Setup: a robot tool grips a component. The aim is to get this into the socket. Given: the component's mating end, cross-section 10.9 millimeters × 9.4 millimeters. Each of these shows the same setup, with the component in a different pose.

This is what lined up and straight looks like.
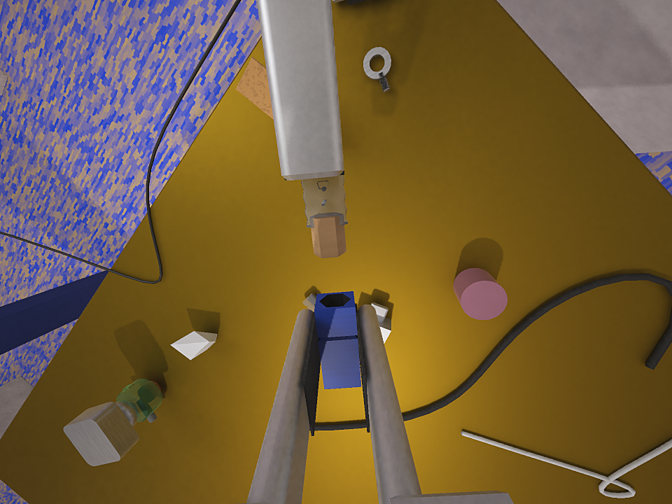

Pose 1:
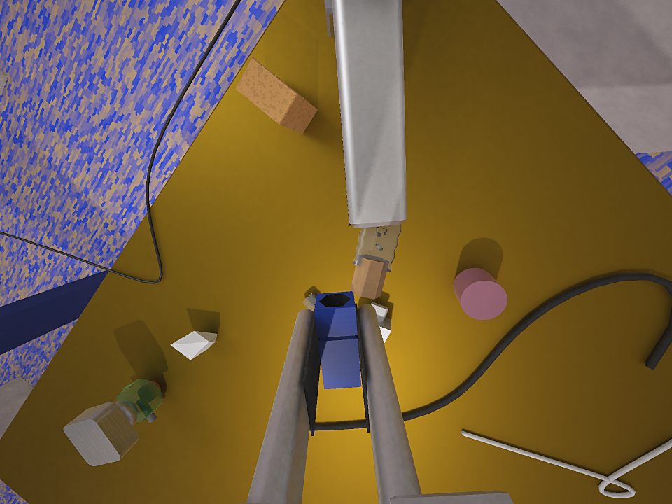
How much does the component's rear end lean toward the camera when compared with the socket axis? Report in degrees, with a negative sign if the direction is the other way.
-8

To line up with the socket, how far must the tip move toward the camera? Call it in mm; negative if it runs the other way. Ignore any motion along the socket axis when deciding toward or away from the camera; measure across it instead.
0

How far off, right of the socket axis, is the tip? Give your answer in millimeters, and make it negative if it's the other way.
11

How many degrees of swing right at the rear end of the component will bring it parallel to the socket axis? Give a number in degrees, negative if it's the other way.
-17
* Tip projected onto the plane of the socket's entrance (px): (365, 297)

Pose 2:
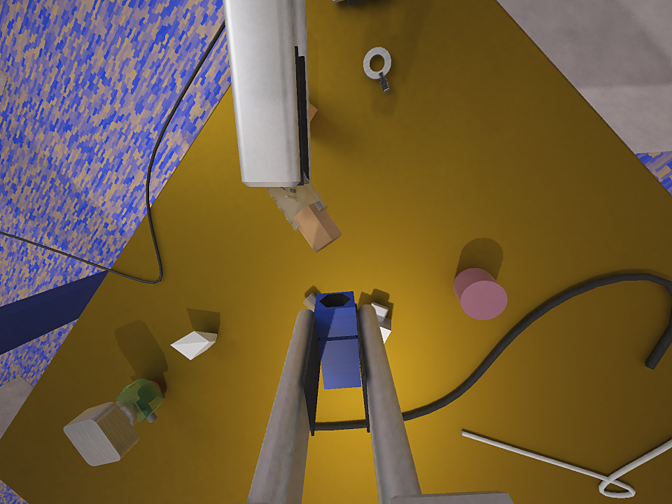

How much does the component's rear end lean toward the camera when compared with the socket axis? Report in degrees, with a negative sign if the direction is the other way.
-20

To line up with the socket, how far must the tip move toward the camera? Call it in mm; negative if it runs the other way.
-3

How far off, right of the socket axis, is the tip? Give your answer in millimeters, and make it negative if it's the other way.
0

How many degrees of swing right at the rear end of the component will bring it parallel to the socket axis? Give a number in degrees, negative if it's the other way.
29
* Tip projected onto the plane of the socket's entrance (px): (334, 303)

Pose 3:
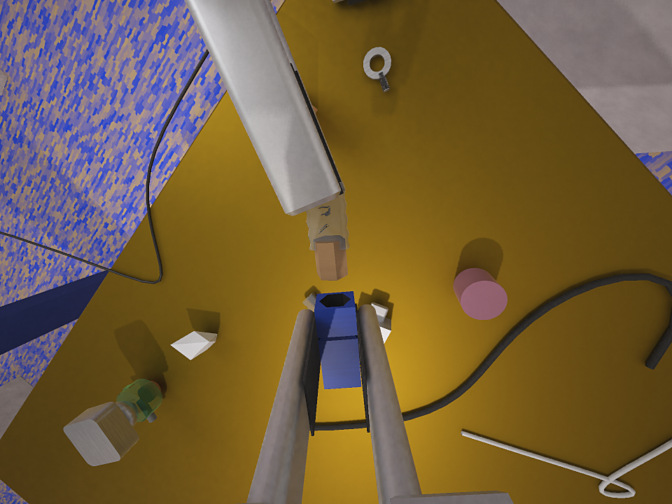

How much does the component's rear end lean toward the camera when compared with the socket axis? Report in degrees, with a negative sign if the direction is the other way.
0

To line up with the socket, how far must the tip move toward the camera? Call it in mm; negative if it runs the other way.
0

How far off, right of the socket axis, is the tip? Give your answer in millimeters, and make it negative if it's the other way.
0

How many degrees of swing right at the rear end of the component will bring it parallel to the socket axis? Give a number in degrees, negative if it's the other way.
0
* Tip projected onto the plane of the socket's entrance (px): (335, 300)

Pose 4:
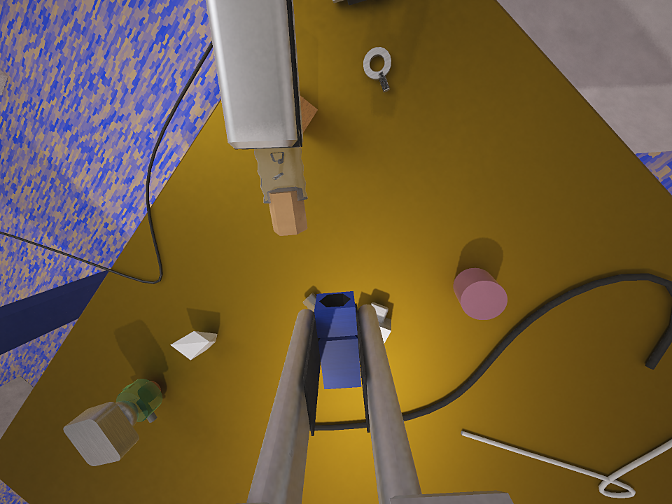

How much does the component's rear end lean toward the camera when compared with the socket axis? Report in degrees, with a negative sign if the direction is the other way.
5

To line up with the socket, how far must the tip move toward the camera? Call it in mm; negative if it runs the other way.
-1

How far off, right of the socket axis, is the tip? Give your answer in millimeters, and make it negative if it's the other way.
-12

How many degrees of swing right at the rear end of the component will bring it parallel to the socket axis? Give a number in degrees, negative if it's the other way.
1
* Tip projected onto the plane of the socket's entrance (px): (301, 305)

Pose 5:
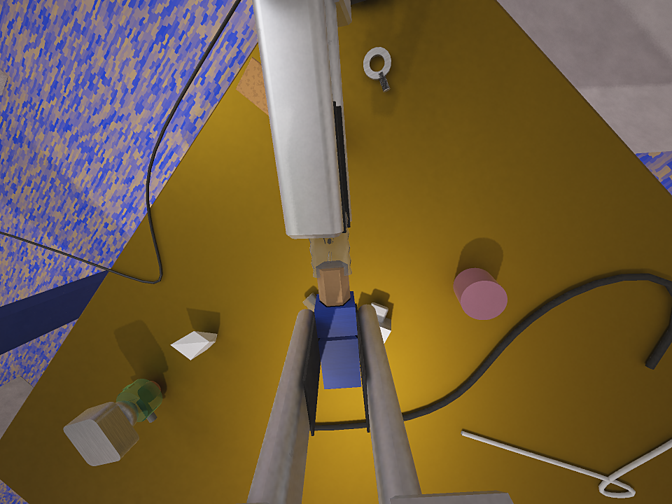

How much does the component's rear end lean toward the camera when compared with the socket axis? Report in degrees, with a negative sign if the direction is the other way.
0

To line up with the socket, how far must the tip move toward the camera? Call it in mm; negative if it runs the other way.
0

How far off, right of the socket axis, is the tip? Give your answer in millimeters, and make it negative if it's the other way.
0

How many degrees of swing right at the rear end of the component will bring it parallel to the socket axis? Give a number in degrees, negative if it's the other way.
0
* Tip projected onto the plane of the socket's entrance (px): (335, 299)

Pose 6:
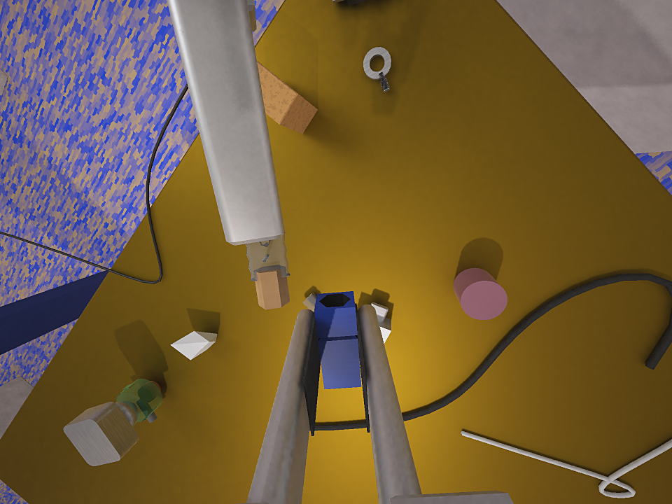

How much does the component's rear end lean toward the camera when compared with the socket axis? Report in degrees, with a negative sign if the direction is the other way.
-6

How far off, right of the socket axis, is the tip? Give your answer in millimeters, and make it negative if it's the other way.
-21
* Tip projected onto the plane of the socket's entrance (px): (274, 305)

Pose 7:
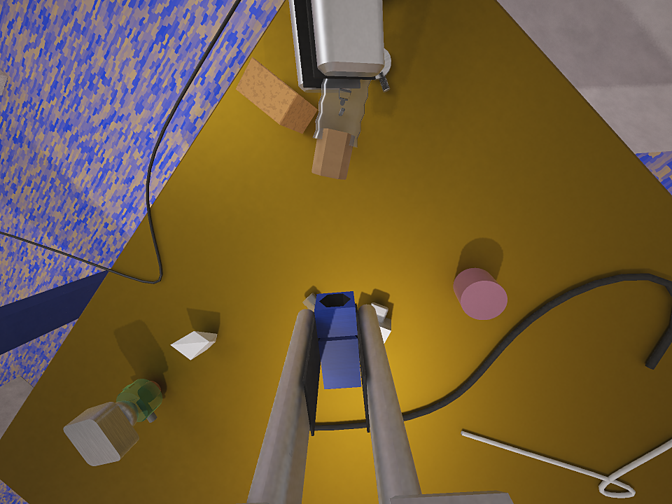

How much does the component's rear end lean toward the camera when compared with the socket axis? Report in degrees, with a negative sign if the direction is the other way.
1

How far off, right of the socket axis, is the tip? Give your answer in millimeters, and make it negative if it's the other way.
2

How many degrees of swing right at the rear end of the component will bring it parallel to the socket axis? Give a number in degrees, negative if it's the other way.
-17
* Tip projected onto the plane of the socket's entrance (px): (340, 299)
